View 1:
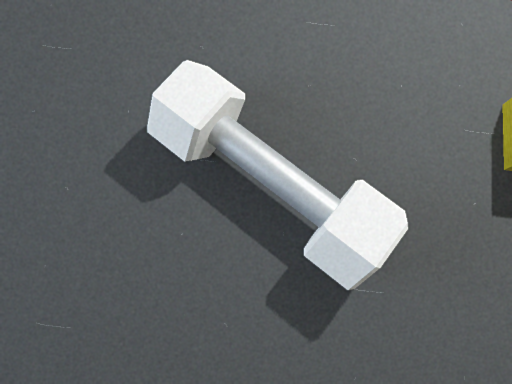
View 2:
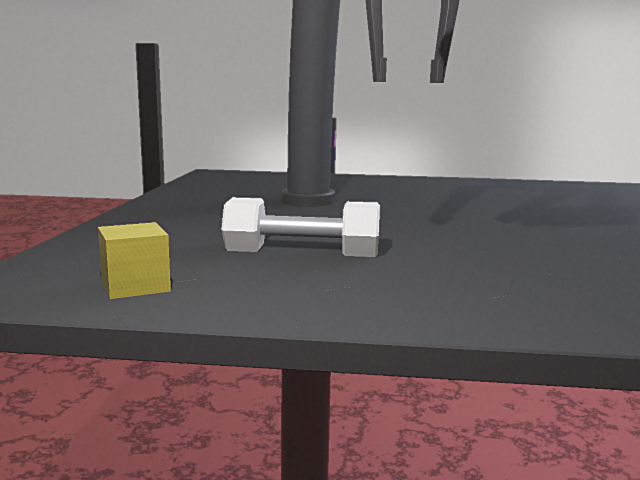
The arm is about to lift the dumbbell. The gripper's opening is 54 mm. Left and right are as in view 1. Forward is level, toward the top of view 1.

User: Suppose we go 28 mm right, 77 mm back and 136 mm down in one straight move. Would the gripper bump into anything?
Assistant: No
